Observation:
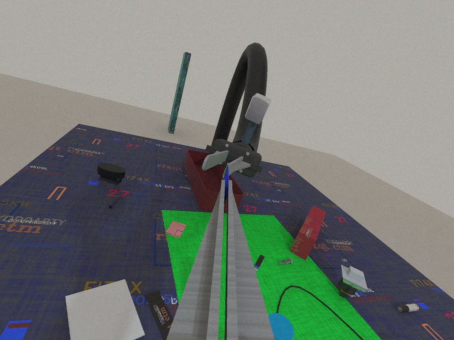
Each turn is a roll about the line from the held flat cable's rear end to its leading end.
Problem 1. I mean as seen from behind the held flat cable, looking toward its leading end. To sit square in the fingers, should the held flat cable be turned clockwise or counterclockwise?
counterclockwise
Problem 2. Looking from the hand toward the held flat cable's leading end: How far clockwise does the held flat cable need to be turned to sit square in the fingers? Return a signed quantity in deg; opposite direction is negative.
-13
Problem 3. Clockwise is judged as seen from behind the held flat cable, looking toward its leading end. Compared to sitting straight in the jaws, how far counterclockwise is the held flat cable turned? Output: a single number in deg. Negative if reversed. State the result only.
-13
